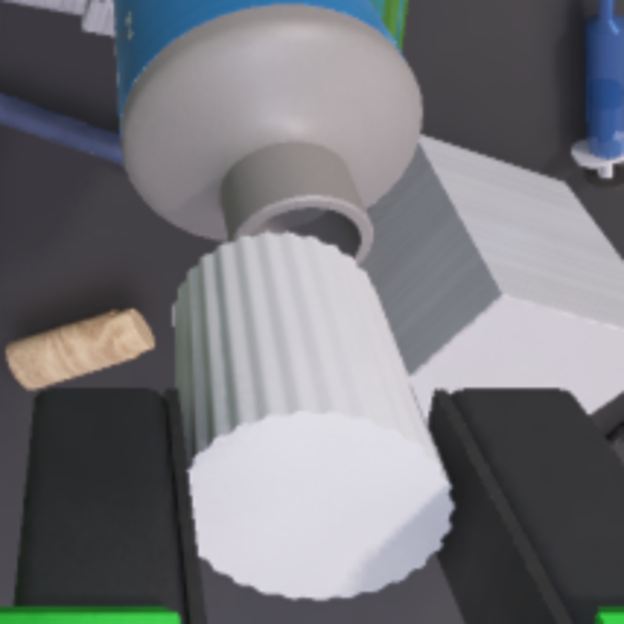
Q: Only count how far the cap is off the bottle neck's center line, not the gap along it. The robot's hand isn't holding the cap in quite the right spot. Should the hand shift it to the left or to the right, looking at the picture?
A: It should shift it to the right.

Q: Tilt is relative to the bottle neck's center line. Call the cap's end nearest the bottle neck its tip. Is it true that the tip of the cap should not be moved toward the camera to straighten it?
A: No

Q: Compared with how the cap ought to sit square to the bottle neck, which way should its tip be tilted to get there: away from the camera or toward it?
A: Toward it

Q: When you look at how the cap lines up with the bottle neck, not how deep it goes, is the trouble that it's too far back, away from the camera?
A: Yes

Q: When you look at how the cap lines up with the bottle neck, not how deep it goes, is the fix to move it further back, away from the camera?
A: No

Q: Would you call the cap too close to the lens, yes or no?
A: No
